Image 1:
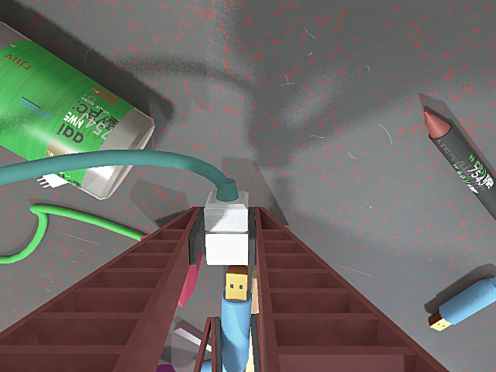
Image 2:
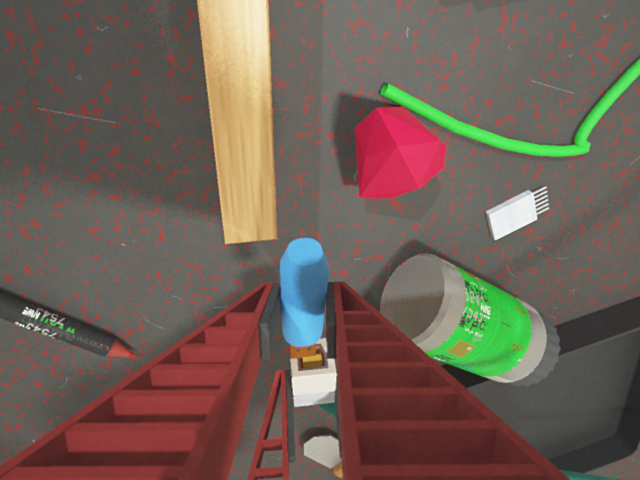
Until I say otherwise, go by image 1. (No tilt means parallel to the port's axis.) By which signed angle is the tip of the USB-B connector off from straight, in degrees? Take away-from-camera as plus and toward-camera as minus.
+3.6°

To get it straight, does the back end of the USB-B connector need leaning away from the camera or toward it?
Away from the camera

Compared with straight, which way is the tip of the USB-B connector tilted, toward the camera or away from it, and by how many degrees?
Away from the camera, 3.6°

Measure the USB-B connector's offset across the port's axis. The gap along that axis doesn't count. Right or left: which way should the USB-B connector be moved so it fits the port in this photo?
left

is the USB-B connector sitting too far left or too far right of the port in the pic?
too far right

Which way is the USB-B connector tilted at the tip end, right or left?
Right

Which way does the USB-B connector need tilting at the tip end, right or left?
Left
